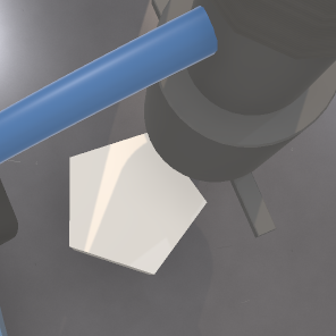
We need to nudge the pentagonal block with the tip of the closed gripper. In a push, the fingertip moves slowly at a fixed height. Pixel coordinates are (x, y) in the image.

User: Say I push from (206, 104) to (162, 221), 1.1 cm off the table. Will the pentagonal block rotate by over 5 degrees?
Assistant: Yes
